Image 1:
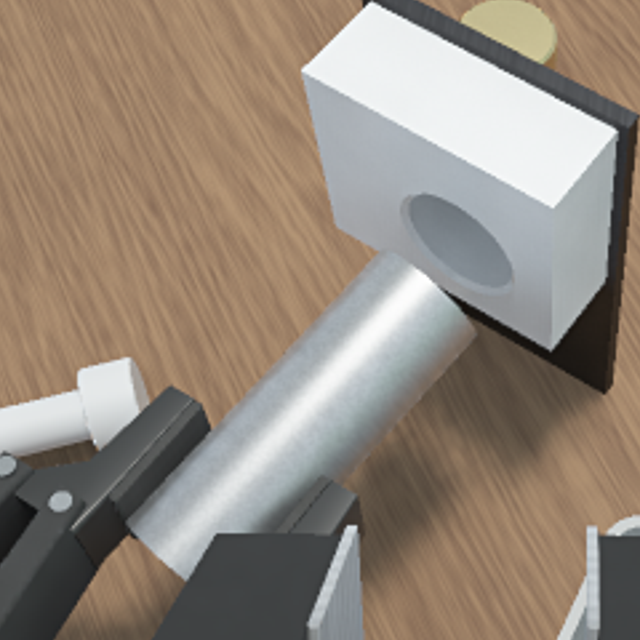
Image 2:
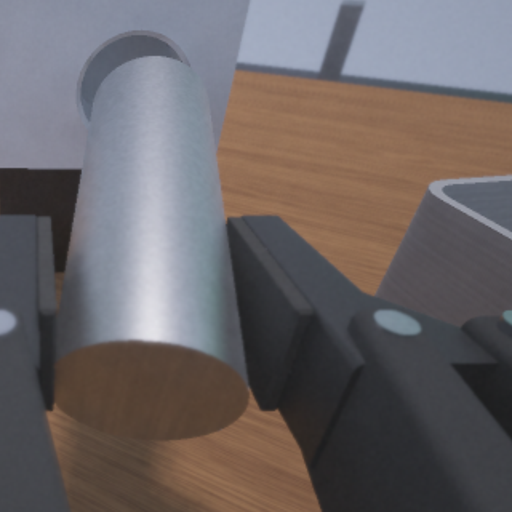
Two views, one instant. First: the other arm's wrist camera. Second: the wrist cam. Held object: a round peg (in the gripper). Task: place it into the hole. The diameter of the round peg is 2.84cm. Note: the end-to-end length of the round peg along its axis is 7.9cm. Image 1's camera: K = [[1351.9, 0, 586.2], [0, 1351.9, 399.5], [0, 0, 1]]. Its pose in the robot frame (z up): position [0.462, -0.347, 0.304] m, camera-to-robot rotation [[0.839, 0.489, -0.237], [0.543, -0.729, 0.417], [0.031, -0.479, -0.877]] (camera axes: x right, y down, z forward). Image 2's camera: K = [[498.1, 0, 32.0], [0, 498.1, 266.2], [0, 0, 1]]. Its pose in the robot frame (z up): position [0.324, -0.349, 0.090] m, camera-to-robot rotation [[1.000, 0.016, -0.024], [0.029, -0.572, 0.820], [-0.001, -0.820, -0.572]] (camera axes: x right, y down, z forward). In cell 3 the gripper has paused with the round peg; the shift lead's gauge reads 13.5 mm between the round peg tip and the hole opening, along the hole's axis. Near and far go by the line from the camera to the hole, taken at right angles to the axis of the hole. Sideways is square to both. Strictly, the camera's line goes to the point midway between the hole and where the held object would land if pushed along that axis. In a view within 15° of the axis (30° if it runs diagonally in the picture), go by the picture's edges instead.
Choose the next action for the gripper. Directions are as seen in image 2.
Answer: Tilt the round peg's back end 13° to the right and 6° toward the viewer, pivoting on its tip. Shift the round peg 1 mm to the left and 2 mm toward the viewer. Then slide it straight in.
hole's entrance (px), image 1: (456, 245)
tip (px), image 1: (428, 293)
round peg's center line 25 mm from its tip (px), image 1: (352, 376)
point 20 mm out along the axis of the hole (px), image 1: (403, 307)
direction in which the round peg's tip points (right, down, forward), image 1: [0.65, -0.74, 0.18]
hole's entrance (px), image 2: (133, 93)
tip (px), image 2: (148, 112)
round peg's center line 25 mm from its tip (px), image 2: (147, 171)
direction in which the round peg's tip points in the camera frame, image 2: [0.17, -0.73, 0.67]
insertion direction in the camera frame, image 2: [0.03, -0.57, 0.82]
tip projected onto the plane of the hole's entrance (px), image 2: (140, 96)
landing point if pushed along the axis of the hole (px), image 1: (464, 251)
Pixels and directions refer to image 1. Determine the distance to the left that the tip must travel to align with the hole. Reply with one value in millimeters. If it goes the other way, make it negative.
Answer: 2
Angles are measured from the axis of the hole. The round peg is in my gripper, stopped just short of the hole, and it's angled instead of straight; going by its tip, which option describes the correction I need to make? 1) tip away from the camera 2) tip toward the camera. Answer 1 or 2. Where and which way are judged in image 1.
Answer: 1
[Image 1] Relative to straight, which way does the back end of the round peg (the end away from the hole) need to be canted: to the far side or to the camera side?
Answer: Camera side
